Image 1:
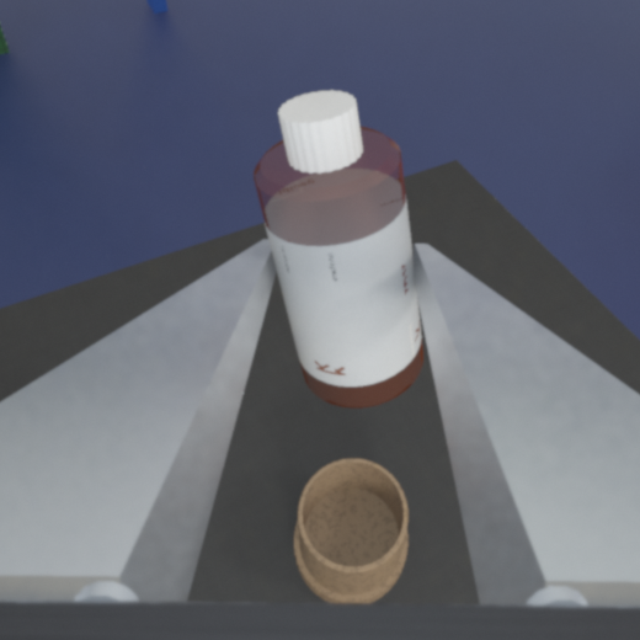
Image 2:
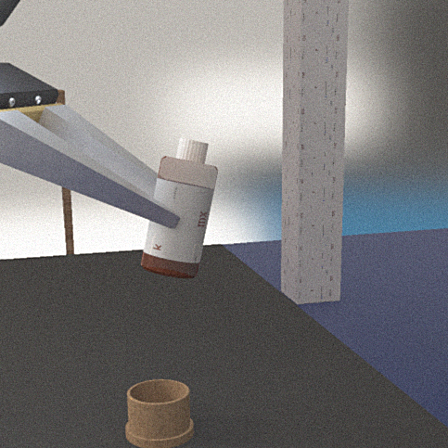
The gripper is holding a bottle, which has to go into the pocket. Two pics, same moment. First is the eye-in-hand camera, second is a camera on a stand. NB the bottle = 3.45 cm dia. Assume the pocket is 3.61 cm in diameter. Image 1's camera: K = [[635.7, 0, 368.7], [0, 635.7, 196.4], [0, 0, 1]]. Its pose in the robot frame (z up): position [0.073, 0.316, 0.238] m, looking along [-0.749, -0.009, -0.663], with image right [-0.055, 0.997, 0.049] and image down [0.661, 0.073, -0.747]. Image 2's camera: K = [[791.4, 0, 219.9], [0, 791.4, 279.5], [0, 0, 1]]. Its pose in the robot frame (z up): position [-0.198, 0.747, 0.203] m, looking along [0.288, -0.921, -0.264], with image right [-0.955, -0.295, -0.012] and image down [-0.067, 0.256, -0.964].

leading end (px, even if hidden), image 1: [363, 363]
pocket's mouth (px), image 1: [353, 511]
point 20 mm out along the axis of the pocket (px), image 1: [355, 486]
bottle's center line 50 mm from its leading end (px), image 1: [337, 218]
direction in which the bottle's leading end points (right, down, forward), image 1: [0.12, 0.85, 0.52]
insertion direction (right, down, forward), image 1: [-0.05, 0.75, 0.66]
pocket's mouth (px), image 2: [158, 391]
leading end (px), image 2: [168, 272]
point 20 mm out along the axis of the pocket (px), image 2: [157, 361]
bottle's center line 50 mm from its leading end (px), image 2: [184, 190]
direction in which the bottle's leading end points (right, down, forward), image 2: [-0.20, 0.97, 0.14]
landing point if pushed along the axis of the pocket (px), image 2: [172, 392]
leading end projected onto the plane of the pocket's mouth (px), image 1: [354, 485]
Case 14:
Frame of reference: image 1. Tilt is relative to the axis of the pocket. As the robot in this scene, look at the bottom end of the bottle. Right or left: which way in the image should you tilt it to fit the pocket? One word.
left
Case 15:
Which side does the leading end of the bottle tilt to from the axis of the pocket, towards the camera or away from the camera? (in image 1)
towards
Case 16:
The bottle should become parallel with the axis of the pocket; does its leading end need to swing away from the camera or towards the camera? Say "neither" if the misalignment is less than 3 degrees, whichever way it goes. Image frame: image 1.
away
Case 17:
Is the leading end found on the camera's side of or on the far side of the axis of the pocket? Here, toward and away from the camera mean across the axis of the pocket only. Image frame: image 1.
far side
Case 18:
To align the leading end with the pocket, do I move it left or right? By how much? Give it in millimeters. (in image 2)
left, 9 mm
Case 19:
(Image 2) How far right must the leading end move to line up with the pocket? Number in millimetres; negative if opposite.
-9
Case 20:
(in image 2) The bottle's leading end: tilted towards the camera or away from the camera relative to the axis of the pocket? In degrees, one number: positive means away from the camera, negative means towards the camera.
-6
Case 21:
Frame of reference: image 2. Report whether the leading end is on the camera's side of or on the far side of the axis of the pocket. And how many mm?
camera's side, 3 mm
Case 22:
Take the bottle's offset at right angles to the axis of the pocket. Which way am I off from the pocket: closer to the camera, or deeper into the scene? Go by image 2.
Closer to the camera.
